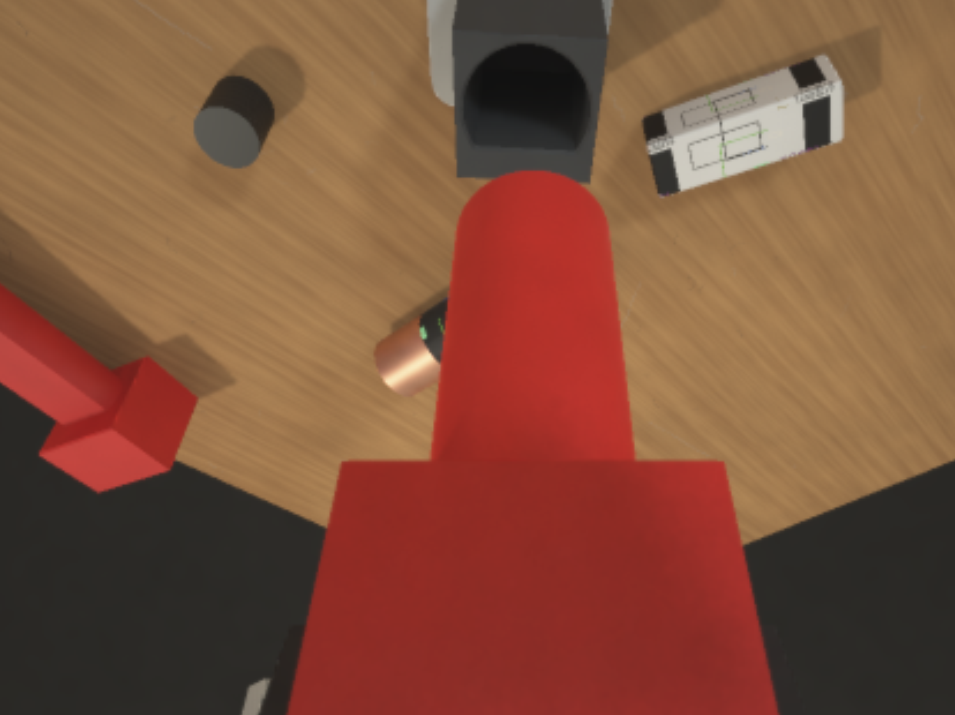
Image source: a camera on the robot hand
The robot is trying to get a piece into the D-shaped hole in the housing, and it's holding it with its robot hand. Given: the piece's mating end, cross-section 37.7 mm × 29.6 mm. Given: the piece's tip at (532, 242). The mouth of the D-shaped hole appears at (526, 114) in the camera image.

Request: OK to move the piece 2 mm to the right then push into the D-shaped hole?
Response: Not yet. That move goes the wrong way. Roll the piece 3.1 degrees clockwise, as seen from its tail end. Shift the piece 2 mm to the left. Then push it straight in.

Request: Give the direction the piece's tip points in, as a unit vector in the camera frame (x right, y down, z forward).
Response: [0.00, -0.79, 0.61]

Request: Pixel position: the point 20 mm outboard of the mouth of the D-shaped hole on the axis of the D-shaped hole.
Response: (526, 148)

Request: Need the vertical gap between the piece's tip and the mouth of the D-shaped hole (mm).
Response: 64 mm

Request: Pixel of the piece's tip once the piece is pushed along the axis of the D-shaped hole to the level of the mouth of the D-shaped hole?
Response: (532, 115)

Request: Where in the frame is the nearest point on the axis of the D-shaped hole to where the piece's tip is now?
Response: (525, 241)
